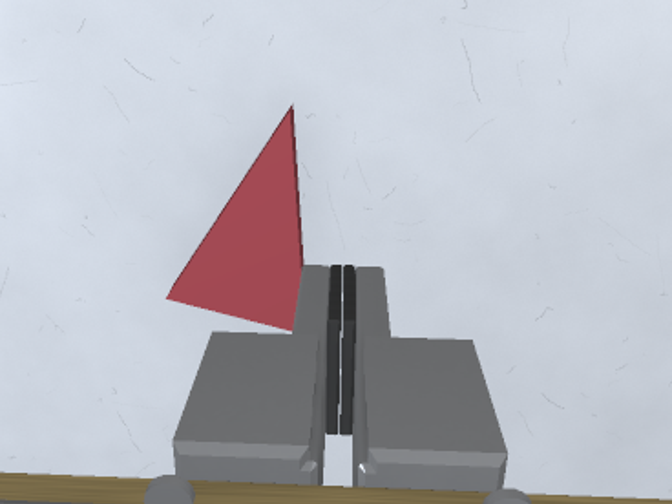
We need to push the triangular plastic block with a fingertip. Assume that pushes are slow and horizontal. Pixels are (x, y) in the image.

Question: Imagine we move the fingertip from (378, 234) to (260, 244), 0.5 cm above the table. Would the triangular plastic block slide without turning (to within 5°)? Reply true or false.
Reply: true
